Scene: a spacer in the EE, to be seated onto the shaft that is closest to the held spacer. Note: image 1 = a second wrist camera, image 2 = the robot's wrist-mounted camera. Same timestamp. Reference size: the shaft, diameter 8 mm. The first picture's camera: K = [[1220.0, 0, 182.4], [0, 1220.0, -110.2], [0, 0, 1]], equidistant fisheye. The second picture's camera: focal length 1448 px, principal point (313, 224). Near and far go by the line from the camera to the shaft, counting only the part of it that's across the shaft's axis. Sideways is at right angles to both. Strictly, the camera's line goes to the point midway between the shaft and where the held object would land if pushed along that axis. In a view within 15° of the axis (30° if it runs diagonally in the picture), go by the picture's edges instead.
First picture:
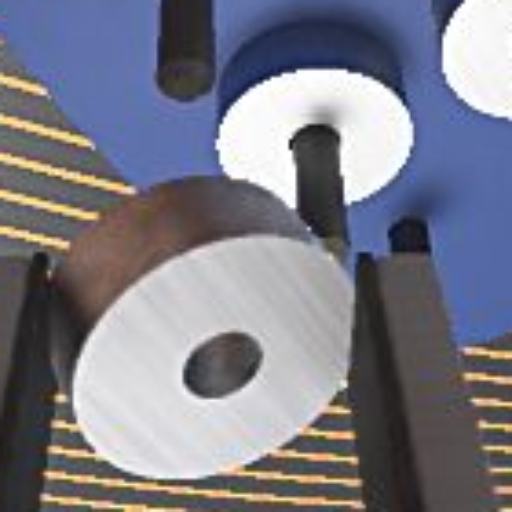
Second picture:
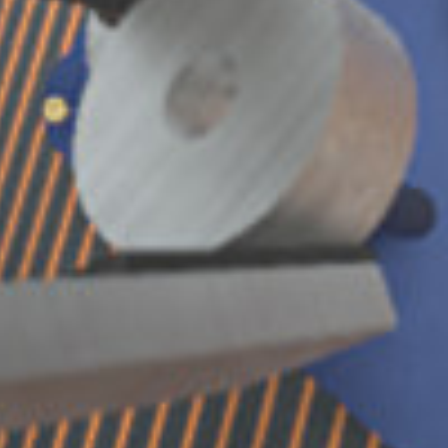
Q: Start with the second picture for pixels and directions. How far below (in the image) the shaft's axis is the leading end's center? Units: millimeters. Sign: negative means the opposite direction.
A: -1.6

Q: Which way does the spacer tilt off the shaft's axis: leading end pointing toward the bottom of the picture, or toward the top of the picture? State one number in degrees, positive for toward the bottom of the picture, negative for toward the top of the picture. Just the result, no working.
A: 6.9

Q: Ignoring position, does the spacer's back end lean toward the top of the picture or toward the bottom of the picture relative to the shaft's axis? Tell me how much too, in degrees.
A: Up, 6.9 degrees

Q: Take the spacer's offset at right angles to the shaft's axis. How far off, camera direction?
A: 1.9 mm too close to the camera.

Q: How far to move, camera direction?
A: 1.9 mm away from the camera.

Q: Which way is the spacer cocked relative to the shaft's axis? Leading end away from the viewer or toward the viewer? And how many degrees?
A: Toward, 24.7 degrees

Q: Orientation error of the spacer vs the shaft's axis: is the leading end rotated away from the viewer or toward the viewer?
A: Toward
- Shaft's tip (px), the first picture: (185, 89)
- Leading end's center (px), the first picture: (179, 297)
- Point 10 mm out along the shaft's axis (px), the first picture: (183, 140)
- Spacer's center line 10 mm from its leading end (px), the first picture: (212, 348)
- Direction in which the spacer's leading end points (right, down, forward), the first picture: [-0.35, -0.29, 0.89]
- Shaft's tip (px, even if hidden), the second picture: (344, 188)
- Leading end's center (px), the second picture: (281, 147)
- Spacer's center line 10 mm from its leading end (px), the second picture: (220, 109)
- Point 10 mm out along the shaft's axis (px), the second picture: (322, 180)
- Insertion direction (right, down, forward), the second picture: [0.28, 0.08, 0.96]
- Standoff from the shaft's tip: 33.7 mm
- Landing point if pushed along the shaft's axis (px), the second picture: (363, 182)
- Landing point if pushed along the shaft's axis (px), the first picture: (184, 103)

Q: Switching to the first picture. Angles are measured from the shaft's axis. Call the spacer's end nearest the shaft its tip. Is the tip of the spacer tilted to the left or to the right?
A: The tip is tilted to the left.

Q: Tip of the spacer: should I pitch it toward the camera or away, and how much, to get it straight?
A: Toward, 14.7°

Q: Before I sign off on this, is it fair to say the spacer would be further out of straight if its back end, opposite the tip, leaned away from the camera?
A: No
